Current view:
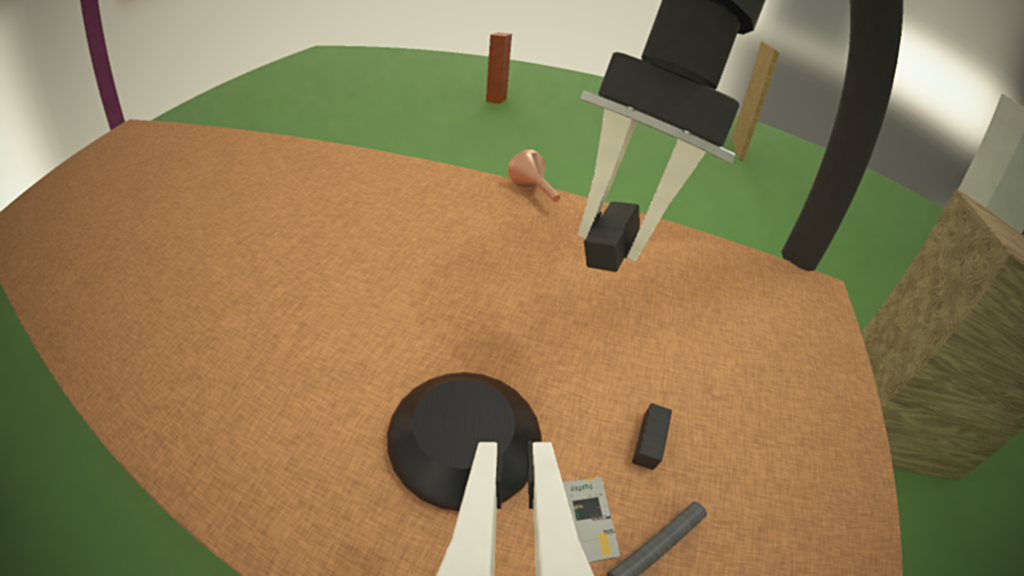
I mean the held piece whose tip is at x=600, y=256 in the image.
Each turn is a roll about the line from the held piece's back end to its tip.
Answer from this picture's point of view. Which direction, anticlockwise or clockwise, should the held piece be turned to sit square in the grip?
Clockwise
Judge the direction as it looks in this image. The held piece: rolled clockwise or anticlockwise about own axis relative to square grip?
Anticlockwise
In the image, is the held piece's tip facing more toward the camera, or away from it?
Toward
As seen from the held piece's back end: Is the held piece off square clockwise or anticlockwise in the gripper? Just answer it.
Clockwise
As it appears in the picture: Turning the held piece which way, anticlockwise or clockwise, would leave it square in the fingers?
Clockwise
